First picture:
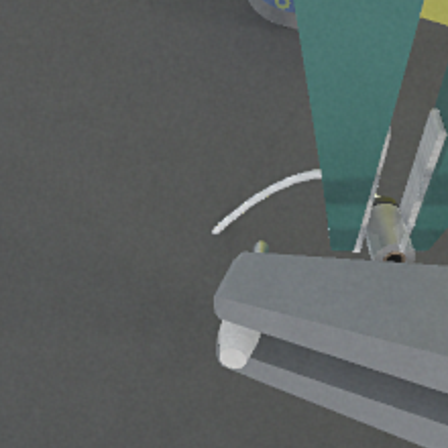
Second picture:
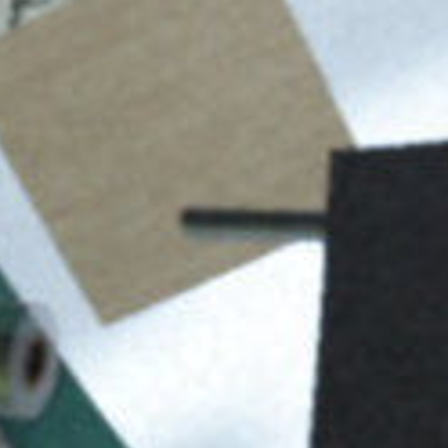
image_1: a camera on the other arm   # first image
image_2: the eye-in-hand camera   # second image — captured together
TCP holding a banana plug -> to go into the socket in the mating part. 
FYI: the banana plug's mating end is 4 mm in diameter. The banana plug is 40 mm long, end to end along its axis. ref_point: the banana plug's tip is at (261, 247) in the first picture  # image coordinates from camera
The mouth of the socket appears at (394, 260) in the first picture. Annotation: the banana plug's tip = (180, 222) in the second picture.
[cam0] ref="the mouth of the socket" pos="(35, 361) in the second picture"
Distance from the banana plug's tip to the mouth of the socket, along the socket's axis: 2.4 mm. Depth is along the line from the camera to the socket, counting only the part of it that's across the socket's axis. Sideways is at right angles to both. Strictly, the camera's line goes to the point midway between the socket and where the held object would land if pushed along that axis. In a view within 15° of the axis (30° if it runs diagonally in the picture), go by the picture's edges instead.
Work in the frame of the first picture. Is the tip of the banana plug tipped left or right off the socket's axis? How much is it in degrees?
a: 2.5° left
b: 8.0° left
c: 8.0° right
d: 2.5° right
c

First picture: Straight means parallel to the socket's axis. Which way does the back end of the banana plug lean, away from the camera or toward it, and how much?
Toward the camera, 4.6 degrees.

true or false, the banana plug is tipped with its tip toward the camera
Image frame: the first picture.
false

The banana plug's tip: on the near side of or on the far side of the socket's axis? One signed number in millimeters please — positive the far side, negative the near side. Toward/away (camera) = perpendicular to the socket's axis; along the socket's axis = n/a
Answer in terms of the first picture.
-14

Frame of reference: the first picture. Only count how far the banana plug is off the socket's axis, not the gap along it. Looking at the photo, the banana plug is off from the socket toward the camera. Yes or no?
Yes

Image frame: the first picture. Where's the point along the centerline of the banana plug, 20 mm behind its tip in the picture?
(249, 295)

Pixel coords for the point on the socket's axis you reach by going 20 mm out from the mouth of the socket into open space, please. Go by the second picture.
(243, 391)

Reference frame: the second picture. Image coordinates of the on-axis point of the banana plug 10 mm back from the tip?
(264, 225)

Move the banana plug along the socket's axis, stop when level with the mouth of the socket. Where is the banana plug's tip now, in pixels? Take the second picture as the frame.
(161, 220)

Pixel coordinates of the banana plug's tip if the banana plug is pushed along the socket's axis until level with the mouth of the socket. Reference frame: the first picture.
(261, 241)

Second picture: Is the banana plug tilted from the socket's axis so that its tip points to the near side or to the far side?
near side

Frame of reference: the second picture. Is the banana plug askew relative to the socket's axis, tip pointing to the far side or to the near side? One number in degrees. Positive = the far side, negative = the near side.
-8.5
